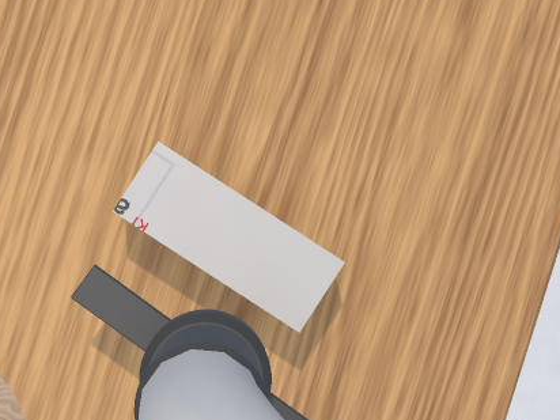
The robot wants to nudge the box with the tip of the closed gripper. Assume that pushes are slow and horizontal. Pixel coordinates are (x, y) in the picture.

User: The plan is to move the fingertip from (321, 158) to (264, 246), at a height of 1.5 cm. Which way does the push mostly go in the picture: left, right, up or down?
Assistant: down

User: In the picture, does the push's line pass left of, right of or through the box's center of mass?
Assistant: Right of it

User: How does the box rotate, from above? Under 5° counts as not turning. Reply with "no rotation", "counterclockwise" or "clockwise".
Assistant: clockwise
